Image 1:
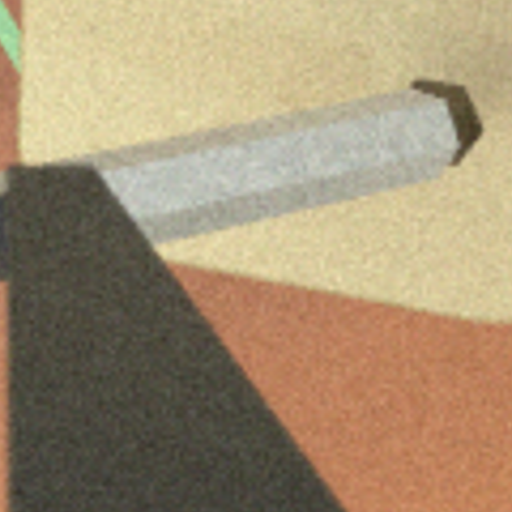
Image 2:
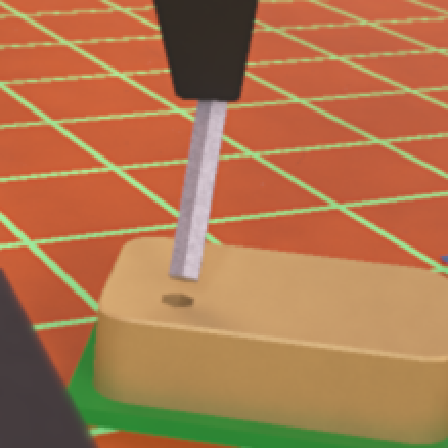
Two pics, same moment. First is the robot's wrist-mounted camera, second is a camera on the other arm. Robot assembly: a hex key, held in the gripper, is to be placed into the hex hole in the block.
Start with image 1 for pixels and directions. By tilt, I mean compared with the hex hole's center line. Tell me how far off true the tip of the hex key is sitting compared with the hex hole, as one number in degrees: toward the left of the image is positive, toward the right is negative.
-30°
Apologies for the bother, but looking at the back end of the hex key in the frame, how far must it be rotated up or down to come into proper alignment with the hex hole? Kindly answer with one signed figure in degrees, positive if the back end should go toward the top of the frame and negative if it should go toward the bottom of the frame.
-3°
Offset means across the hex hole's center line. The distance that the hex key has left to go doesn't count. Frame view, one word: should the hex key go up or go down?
down
